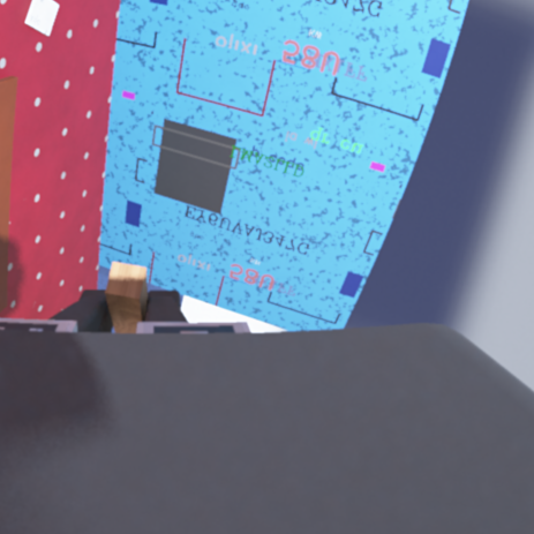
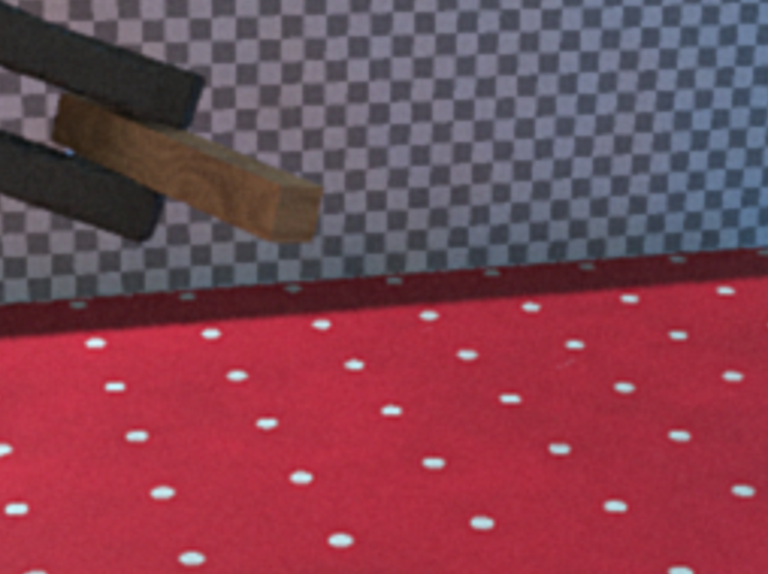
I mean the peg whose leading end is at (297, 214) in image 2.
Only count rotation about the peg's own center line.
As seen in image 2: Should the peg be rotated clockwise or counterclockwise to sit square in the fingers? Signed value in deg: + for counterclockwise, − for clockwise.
-10
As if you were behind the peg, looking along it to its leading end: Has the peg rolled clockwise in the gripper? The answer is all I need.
yes
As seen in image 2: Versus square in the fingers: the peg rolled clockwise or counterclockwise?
counterclockwise
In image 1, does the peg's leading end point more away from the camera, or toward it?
away
